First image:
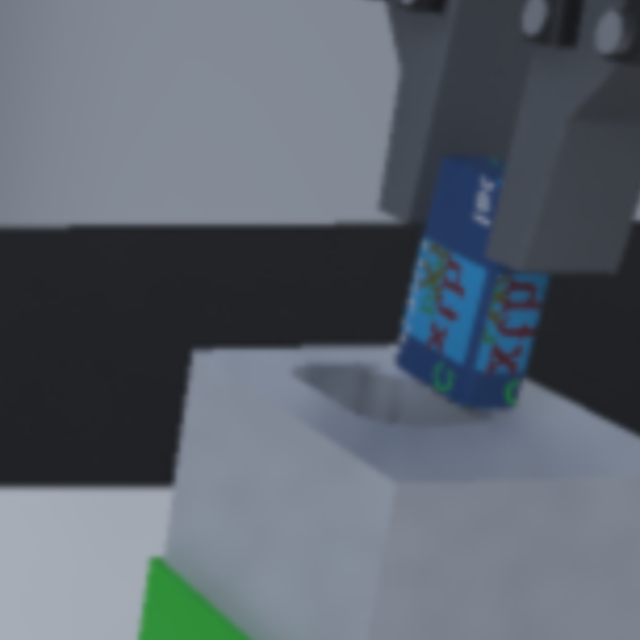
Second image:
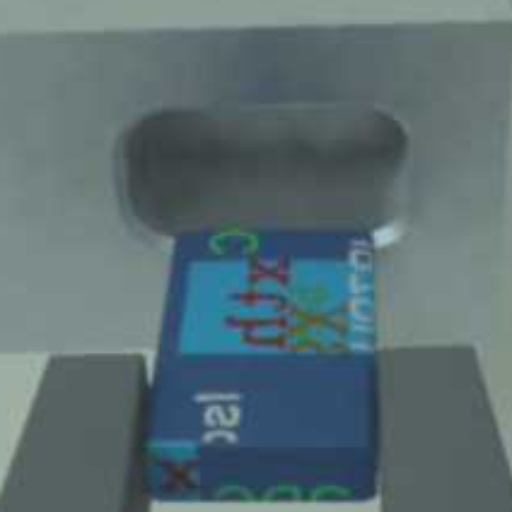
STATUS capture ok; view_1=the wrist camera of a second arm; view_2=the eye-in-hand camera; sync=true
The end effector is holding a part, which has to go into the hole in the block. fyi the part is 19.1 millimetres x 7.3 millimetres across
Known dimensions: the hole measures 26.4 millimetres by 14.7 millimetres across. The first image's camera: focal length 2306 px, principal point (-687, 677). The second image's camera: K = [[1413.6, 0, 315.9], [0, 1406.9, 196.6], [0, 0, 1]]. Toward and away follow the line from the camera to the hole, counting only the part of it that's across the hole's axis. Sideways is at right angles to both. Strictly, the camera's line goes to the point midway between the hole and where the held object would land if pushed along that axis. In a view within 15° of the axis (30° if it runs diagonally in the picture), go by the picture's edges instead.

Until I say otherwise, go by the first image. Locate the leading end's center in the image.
(452, 386)

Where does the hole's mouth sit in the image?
(388, 392)

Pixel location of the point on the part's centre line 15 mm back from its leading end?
(481, 272)

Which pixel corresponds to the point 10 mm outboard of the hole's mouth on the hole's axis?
(401, 316)

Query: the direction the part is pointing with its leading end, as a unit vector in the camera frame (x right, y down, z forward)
[-0.03, 0.91, 0.42]

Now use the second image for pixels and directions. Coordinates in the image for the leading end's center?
(275, 256)

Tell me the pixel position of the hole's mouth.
(267, 181)

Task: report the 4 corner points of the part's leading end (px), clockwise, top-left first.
(173, 228), (374, 226), (374, 284), (179, 286)

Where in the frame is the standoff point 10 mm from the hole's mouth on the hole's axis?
(265, 245)

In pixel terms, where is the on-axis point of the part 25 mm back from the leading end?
(261, 451)

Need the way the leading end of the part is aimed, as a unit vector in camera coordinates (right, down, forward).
[0.02, -0.61, 0.79]

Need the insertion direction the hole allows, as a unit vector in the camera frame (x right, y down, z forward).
[-0.01, -0.58, 0.82]

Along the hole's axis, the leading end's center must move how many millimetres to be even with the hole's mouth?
0.5 mm

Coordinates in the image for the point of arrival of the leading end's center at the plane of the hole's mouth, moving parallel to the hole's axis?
(275, 253)

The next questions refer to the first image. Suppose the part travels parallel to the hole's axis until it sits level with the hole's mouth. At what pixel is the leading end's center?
(452, 390)

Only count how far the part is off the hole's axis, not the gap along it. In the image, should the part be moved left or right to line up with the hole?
Left

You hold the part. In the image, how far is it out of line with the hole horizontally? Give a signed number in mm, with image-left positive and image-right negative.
-7.3 mm

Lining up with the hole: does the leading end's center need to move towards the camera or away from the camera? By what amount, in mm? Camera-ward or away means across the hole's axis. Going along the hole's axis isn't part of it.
towards, 4.4 mm

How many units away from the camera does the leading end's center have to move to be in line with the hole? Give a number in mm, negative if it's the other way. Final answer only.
-4.4
